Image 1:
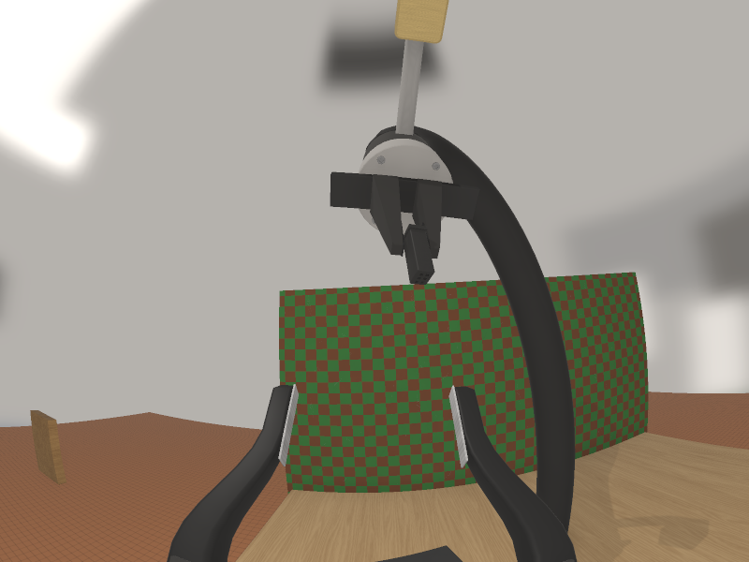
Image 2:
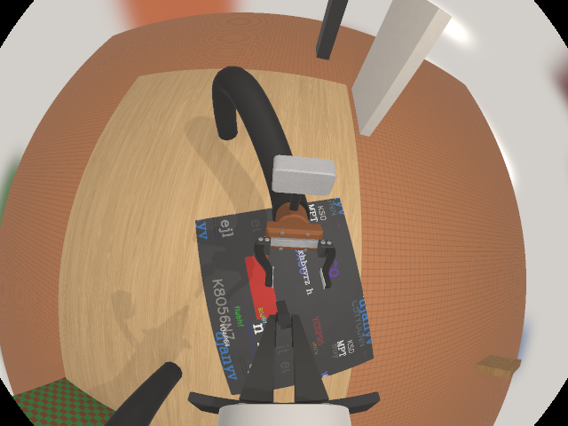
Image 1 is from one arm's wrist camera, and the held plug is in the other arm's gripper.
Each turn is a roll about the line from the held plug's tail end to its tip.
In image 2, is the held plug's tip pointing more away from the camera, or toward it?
away
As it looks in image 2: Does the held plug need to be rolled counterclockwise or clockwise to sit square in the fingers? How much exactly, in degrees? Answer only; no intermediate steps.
10.7 degrees clockwise
